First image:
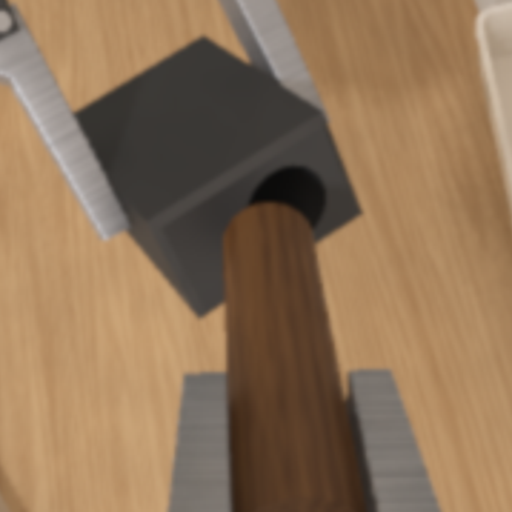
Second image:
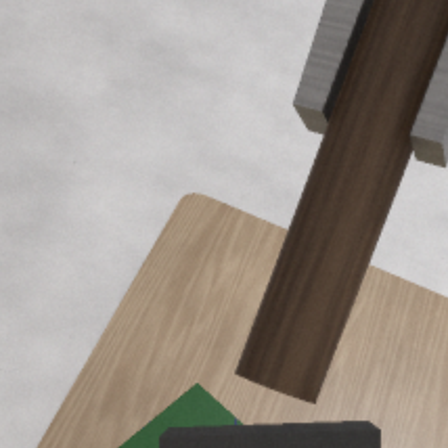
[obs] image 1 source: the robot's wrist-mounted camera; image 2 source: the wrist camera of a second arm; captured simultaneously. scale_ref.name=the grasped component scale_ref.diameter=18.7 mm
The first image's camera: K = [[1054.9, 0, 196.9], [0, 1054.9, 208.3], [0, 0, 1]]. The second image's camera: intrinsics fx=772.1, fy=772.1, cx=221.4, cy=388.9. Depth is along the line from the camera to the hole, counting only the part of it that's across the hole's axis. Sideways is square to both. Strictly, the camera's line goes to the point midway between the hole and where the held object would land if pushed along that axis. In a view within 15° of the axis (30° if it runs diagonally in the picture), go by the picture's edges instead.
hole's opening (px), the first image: (287, 206)
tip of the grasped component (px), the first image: (268, 243)
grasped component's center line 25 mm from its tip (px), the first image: (275, 307)
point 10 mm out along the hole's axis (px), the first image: (309, 225)
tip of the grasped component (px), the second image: (274, 388)
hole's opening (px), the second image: (234, 425)
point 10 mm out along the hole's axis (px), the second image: (233, 379)
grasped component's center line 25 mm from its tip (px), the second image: (316, 278)
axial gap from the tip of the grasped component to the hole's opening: 0.77 cm
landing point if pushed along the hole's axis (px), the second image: (276, 423)
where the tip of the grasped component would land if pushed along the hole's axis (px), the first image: (251, 228)
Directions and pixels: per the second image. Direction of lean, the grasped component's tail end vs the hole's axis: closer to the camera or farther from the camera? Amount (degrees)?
7 degrees closer
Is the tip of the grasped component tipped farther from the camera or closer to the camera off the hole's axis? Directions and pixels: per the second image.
farther
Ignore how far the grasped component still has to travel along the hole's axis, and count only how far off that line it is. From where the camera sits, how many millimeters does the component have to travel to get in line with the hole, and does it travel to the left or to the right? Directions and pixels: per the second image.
8.9 mm, to the left
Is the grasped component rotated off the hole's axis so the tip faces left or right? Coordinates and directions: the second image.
left
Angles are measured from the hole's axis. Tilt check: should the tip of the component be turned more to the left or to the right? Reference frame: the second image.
right
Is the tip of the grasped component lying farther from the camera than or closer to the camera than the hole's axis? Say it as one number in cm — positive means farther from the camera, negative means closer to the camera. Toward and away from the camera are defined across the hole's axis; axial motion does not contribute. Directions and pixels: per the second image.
0.08
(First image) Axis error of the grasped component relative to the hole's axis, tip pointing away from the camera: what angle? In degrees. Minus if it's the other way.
16
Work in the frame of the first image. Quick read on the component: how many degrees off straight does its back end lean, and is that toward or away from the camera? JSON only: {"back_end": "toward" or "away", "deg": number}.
{"back_end": "toward", "deg": 16}
